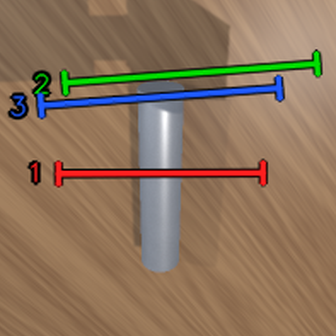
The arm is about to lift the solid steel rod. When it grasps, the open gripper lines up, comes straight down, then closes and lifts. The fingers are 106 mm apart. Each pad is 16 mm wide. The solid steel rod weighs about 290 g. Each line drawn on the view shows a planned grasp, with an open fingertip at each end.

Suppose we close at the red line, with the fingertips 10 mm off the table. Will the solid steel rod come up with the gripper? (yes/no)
yes
